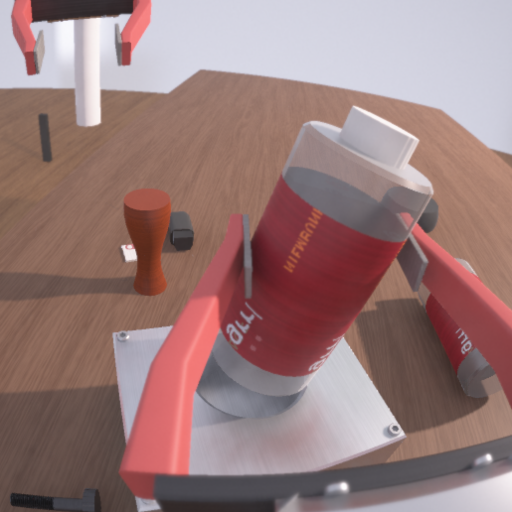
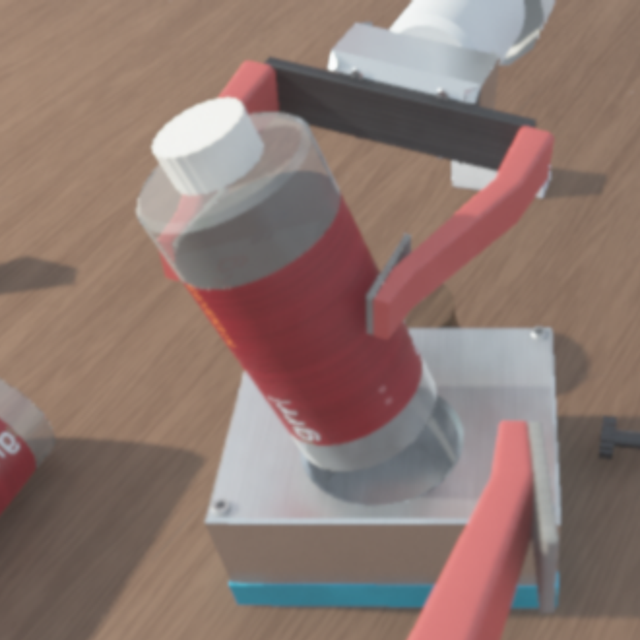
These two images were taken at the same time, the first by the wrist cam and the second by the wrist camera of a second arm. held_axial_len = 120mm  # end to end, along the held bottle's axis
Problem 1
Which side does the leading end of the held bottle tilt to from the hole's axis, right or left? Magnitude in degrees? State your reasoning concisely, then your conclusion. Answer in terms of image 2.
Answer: Leading end at (368, 416)
50 mm back along its center line: (309, 316)
If it were straight, that would be at (349, 312)
The difference has a component of 40.9 px left
At about 3.08 px/mm, that's 40.9 / 3.08 = 13.3 mm
Its upper end leans asin(13.3 / 50) = 15° that way, so its leading end points right
=> right, 15 deg
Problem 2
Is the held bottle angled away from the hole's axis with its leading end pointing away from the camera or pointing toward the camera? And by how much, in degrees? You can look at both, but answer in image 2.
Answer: toward, 4 deg
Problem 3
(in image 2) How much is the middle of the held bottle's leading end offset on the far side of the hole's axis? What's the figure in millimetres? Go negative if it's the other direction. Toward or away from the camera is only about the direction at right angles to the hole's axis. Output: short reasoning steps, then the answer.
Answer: Image 2: leading end at (368, 416), hole at (381, 440)
Image 1: leading end at (260, 353), hole at (249, 367)
Let g be the gap along the axis, d the offset away from image 2's camera, and s the offset to the right in image 2
s ≈ -3.4 mm
In image 2 it looks 9.7 mm out along the axis: 0.66 g + 0.75 d + 0.01 s = 9.7
In image 1 it looks 7.6 mm out along the axis: 0.62 g - 0.61 d - 0.5 s = 7.6
Solving: g = 11.9 mm, d = 2.5 mm
=> +2.5
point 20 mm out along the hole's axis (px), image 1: (254, 341)
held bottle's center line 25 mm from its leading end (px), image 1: (282, 317)
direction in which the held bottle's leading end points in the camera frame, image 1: [-0.35, 0.82, 0.45]
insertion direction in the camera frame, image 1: [-0.09, 0.84, 0.54]
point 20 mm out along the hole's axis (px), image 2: (375, 404)
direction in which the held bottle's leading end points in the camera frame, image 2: [0.31, 0.61, 0.73]
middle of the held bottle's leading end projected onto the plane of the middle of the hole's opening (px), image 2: (372, 437)
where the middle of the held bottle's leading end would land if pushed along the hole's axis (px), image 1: (257, 368)
